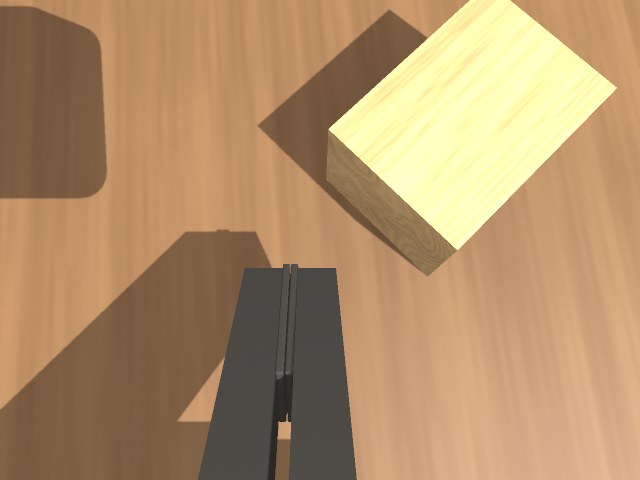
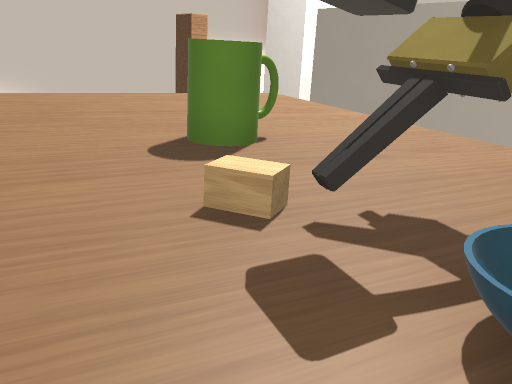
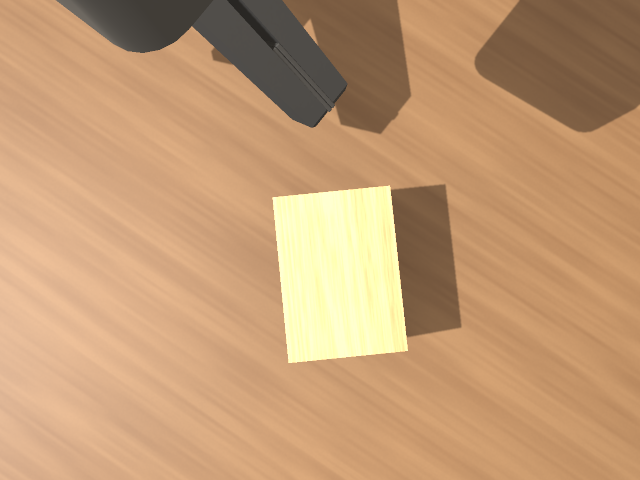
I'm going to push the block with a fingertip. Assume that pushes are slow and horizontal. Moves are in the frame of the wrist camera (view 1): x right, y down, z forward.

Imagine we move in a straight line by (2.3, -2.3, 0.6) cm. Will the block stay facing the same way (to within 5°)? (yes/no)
yes

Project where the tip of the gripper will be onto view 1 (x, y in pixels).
(409, 171)

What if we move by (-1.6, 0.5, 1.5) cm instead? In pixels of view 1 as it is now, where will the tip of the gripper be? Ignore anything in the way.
(220, 303)
